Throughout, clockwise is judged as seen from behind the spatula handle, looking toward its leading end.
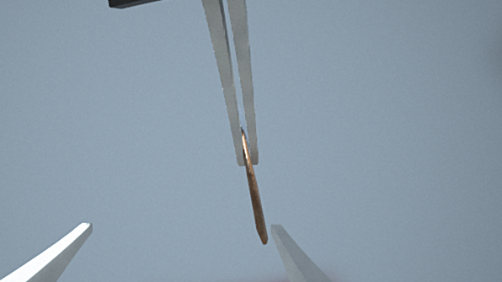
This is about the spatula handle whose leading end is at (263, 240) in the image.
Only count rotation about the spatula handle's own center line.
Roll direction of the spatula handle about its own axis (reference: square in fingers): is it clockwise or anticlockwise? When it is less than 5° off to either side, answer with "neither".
clockwise
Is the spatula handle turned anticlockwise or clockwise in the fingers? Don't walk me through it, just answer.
clockwise
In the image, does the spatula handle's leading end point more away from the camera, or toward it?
toward
